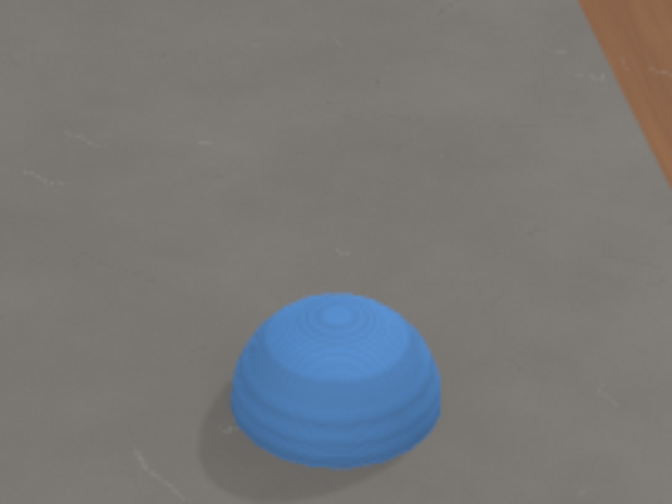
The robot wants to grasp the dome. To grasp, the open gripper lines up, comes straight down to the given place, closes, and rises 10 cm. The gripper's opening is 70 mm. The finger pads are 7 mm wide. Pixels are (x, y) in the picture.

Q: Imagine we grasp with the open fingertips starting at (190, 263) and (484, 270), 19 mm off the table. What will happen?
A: The fingers miss it, and close on air.
